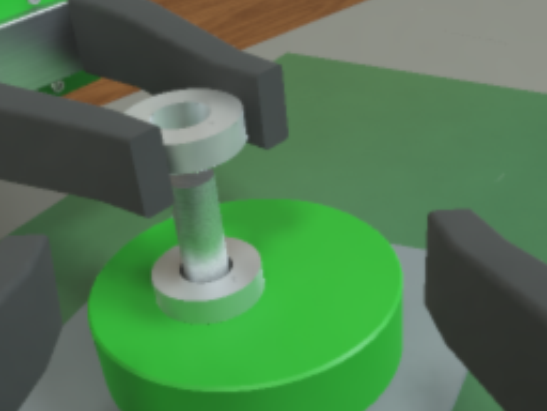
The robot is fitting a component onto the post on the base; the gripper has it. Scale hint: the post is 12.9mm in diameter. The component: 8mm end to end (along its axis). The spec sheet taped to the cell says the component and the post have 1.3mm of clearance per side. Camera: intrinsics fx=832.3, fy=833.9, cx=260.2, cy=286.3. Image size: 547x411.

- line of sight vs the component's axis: 64°
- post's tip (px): [189, 175]
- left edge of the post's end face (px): [165, 179]
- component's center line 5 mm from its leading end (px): [182, 127]
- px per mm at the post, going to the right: 3.8
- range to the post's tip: 22.3 cm
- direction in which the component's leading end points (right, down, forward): [0.11, 0.80, 0.60]
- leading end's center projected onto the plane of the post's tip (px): [191, 176]

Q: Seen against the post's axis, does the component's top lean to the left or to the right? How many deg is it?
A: 0°
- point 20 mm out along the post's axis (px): [177, 105]
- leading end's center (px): [185, 145]
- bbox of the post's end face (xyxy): [165, 164, 213, 188]
